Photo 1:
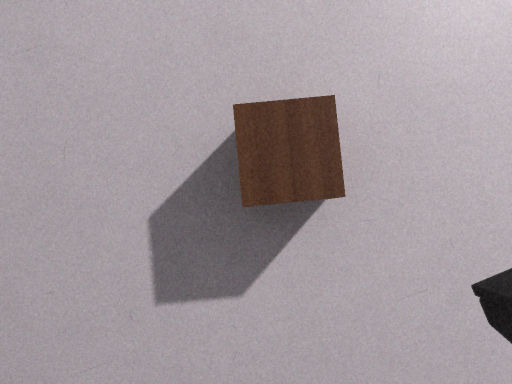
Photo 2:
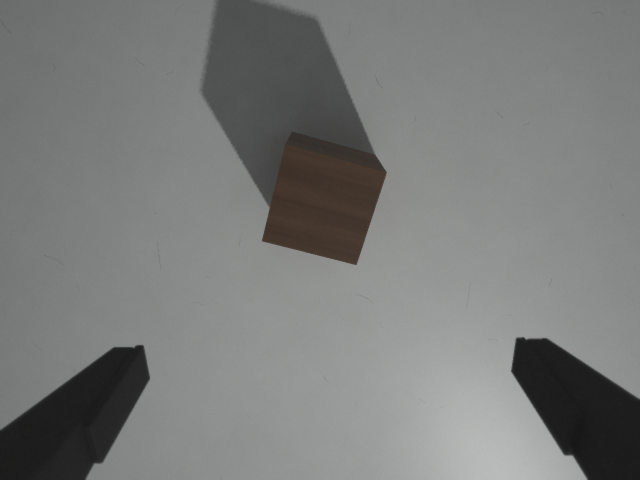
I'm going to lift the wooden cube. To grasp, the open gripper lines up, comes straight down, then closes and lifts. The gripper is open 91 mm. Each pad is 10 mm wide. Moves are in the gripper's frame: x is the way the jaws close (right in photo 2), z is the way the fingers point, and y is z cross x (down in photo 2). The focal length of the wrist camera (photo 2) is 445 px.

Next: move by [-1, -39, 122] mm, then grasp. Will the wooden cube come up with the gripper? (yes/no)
no

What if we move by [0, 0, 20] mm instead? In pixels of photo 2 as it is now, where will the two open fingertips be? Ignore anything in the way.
[172, 320] and [485, 314]

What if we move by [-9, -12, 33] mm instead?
[151, 263] and [445, 257]

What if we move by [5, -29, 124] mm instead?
[240, 157] and [427, 152]

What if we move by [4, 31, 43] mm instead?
[216, 360] and [466, 355]

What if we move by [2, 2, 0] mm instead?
[158, 369] and [520, 361]
